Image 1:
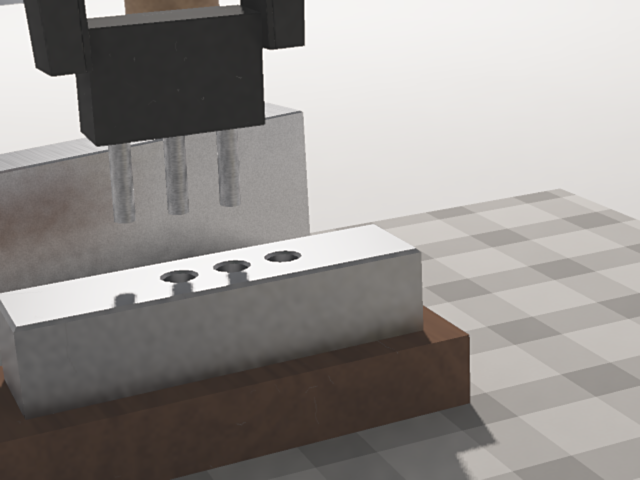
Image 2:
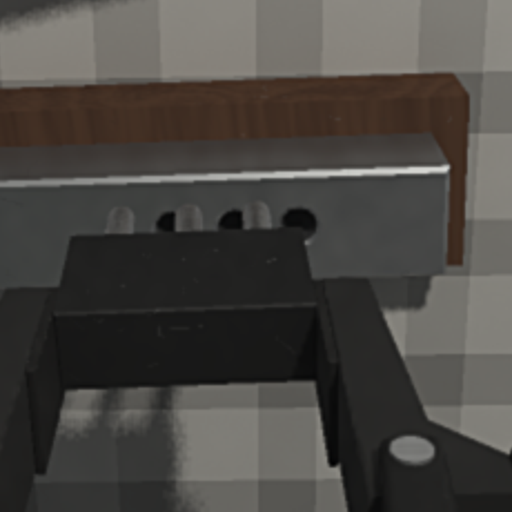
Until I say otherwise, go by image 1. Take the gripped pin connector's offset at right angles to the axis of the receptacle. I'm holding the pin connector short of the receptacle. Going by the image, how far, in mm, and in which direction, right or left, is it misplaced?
10.5 mm, left
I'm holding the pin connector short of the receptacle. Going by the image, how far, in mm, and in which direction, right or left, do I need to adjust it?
10.5 mm, right
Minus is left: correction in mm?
10.5 mm
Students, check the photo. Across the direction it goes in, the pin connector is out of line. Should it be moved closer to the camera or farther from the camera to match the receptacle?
Closer
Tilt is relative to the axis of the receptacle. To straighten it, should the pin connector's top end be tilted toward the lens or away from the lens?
Away from the lens, 2 degrees.
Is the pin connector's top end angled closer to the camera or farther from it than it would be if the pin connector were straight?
It's angled closer to the camera.
